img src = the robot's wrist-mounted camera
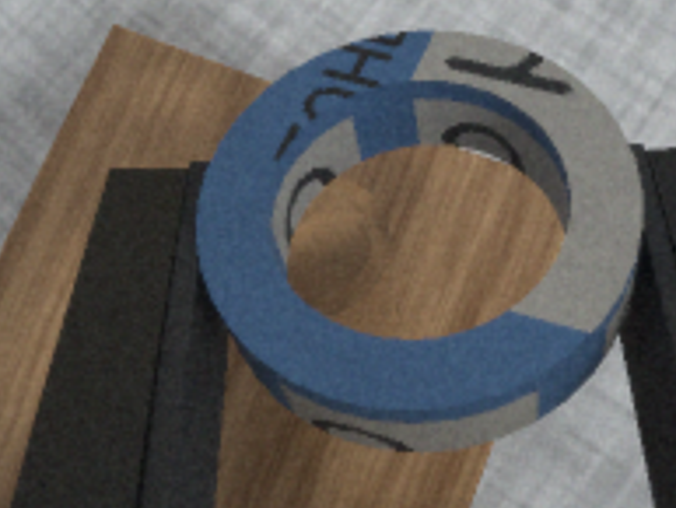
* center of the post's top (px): (314, 239)
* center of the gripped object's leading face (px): (426, 259)
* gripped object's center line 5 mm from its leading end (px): (420, 228)
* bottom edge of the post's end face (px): (312, 295)
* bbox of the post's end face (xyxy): [256, 184, 372, 295]
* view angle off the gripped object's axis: 29°
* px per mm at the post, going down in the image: 10.9
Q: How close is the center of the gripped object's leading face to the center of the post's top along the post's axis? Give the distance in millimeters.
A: Can't tell exactly from nearly end-on: roughly 4 to 15 mm. A look from the side would settle it.
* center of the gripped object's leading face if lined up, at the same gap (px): (306, 218)
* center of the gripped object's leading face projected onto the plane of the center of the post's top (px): (425, 277)
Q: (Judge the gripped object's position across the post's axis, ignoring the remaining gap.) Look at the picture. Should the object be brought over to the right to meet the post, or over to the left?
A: left
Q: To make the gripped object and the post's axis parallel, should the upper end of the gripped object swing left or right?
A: right
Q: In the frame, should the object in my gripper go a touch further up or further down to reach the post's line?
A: up
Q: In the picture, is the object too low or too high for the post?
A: It's too low in the picture.
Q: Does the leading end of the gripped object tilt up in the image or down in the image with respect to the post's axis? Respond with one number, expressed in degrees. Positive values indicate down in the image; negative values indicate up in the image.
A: 16
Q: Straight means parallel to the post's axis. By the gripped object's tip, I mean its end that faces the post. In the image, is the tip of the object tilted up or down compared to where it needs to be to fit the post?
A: down
